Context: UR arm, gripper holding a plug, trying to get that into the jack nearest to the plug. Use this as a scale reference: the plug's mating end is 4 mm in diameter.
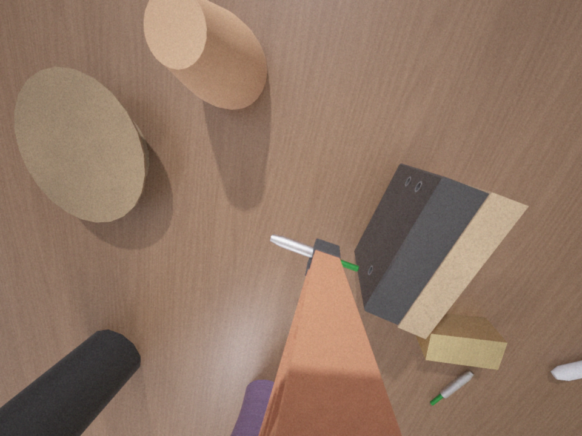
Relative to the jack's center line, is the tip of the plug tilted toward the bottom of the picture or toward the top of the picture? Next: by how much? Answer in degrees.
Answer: Up, 2 degrees
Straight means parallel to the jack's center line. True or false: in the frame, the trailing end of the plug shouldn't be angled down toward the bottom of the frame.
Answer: True
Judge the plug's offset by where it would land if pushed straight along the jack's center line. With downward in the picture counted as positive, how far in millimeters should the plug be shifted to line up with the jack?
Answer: -2.2 mm
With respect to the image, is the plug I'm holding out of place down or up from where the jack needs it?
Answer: down
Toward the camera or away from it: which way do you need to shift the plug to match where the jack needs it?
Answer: Away
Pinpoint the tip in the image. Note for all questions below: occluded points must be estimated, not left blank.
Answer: (358, 269)
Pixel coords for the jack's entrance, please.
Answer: (370, 270)
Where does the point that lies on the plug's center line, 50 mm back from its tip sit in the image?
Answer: (282, 241)
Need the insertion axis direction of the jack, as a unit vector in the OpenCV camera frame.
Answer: [0.92, 0.38, -0.05]
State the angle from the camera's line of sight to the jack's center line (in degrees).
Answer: 71 degrees
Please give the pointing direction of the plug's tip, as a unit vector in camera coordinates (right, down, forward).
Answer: [0.94, 0.33, -0.07]
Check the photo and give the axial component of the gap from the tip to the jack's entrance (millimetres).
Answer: 8.5 mm
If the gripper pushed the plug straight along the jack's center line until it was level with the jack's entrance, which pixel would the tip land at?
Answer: (371, 274)
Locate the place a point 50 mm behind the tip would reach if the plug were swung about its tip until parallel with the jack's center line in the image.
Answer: (283, 238)
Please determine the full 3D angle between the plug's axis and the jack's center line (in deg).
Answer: 3 degrees
